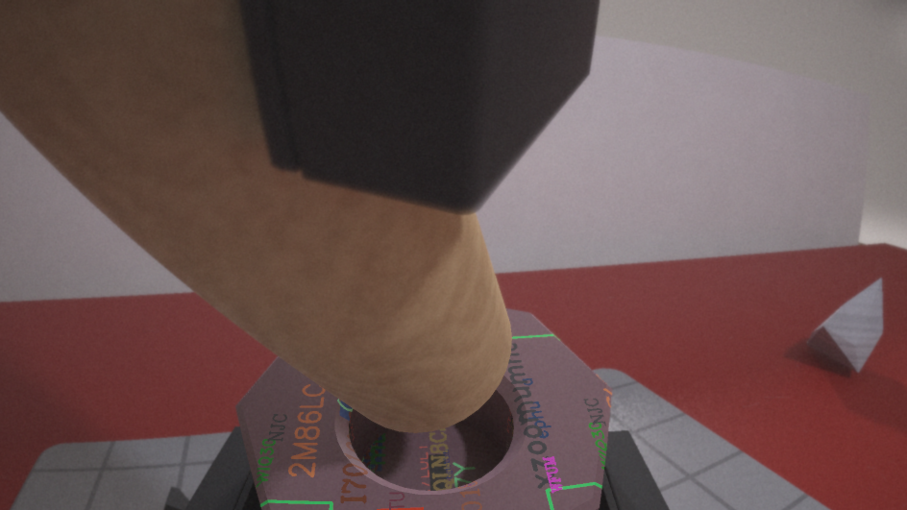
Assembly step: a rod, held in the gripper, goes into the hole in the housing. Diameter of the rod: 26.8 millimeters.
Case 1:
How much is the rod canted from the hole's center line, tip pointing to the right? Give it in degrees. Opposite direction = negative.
15
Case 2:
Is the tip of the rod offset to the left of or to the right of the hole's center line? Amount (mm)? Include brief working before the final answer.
Tip at [424, 348], hole at [430, 414]
Gap along the axis ≈ 11.6 mm
Pushed straight in, it lands at [426, 401]
Its miss has a component of 4.5 px to the left
Scale that way ≈ 6.15 px/mm
Offset = 4.5 / 6.15 = 0.7 mm
Final answer: left, 0.7 mm
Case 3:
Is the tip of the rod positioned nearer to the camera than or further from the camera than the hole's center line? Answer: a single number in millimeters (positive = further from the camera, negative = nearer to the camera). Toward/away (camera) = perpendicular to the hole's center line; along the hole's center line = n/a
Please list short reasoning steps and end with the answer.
Tip at [424, 348], hole at [430, 414]
Gap along the axis ≈ 11.6 mm
Pushed straight in, it lands at [426, 401]
Its miss has a component of 12.9 px further from the camera
Scale that way ≈ 4.47 px/mm
Offset = 12.9 / 4.47 = 2.9 mm
Final answer: 2.9
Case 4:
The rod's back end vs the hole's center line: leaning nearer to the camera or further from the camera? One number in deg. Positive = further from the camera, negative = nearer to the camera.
-27
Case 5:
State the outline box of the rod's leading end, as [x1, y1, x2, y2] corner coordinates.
[354, 282, 499, 422]
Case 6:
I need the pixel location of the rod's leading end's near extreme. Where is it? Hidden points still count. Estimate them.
[436, 420]
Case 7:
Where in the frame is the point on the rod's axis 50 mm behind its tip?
[242, 89]
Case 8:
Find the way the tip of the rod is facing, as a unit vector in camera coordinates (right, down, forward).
[0.23, 0.52, 0.82]
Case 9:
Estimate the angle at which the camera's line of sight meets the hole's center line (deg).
42°
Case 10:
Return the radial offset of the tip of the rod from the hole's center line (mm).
3.0 mm
